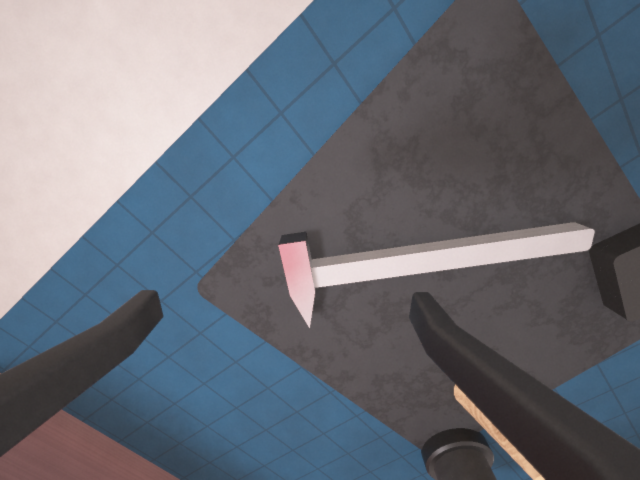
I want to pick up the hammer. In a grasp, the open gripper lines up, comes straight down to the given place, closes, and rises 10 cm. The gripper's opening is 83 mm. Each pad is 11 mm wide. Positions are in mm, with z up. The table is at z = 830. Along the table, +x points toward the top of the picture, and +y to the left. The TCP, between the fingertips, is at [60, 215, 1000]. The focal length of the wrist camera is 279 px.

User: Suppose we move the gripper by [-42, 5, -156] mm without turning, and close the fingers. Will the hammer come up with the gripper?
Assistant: Yes.
